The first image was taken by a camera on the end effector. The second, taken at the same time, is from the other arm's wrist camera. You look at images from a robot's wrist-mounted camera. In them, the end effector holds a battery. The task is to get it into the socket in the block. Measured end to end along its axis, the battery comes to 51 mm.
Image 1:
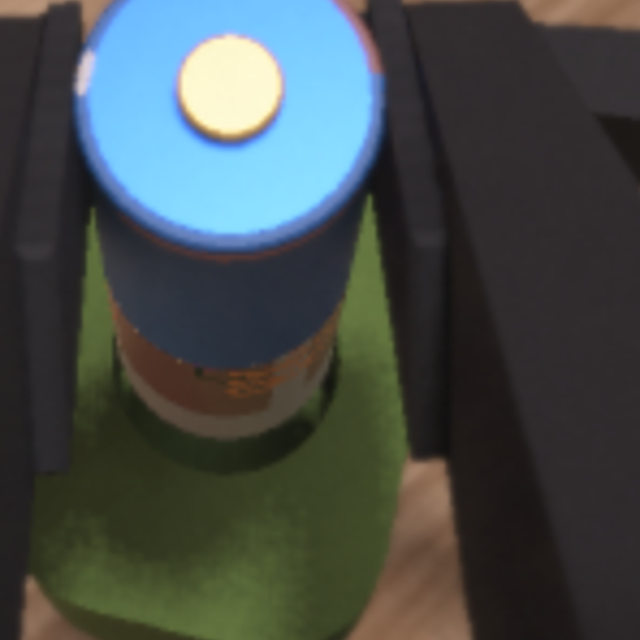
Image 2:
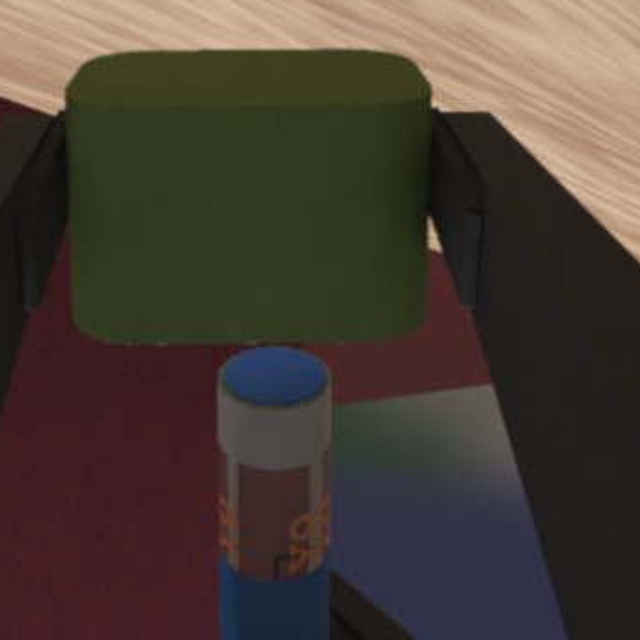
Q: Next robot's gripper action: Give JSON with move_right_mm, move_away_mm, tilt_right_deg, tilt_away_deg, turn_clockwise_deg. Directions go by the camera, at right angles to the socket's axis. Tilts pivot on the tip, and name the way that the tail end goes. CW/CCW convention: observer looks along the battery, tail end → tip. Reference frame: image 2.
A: {"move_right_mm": -0.4, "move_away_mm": 0.1, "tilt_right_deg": 0, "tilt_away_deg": 0, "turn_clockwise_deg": 0}
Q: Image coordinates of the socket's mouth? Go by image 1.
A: (226, 355)
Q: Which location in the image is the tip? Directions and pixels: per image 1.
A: (225, 325)
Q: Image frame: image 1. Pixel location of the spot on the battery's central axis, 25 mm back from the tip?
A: (227, 230)
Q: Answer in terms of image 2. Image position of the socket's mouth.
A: (270, 285)
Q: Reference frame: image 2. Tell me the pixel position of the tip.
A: (274, 374)
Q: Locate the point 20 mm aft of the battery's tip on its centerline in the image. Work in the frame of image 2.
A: (274, 518)
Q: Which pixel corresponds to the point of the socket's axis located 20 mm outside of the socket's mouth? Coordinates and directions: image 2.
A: (271, 433)
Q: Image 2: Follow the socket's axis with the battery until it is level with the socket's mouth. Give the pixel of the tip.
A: (274, 285)
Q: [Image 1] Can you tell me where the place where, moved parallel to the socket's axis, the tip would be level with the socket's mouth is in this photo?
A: (226, 361)
